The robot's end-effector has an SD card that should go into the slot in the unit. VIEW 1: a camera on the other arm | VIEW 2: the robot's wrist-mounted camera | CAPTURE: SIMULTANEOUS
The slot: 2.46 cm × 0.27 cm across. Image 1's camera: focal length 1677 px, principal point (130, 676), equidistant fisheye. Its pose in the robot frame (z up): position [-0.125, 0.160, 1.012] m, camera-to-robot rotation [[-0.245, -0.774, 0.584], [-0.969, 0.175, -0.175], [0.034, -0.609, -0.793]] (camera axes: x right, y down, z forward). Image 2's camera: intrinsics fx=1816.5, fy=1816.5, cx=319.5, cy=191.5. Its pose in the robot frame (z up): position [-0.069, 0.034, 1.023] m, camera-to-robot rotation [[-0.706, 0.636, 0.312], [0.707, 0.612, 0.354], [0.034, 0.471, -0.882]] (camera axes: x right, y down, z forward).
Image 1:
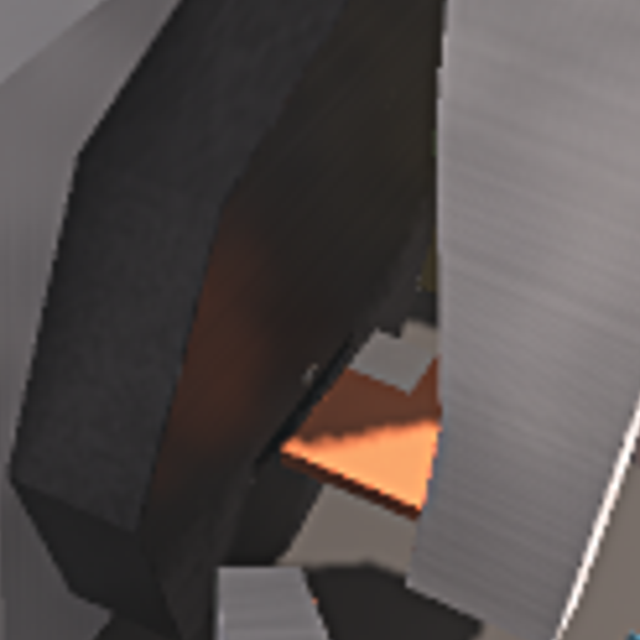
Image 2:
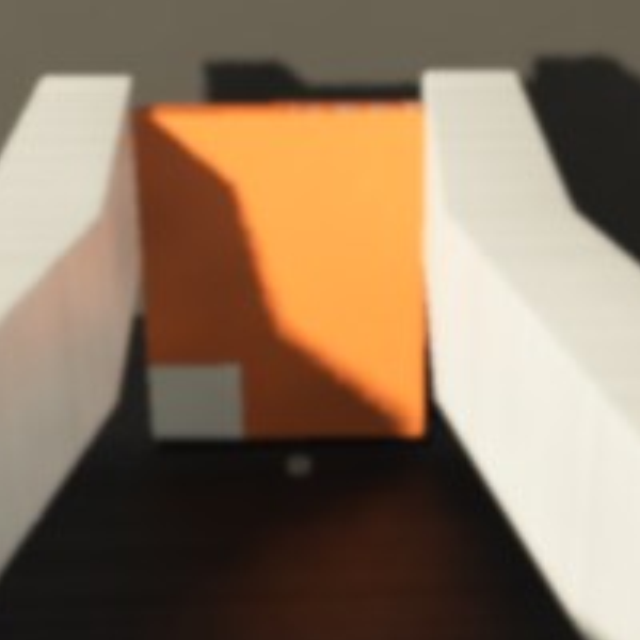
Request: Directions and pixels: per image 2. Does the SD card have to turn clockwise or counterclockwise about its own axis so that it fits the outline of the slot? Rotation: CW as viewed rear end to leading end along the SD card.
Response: counterclockwise
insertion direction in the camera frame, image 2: [0.02, 0.88, 0.47]
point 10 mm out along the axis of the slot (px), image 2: (295, 345)
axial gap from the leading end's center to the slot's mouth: 2.3 mm

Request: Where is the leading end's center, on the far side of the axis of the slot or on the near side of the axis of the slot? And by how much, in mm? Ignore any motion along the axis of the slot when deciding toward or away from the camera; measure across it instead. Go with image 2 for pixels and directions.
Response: 2.2 mm to the near side
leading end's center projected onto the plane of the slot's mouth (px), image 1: (310, 385)
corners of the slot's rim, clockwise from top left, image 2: (164, 433), (430, 424), (433, 441), (163, 450)
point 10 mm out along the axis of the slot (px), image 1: (386, 439)
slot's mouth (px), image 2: (298, 437)
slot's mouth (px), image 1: (304, 404)
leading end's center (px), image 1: (329, 393)
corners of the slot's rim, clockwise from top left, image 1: (352, 334), (349, 351), (252, 480), (254, 462)
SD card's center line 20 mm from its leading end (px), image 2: (282, 237)
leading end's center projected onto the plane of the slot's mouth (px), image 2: (288, 451)

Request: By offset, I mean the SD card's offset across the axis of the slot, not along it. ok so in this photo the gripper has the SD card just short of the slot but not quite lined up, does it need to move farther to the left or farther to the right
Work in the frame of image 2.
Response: farther to the right

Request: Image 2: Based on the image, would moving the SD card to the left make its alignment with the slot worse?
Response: Yes
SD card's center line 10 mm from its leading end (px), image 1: (412, 428)
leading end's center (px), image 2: (287, 430)

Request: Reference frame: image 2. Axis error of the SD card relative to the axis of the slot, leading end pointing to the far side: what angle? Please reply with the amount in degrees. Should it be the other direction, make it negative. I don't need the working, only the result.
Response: 0
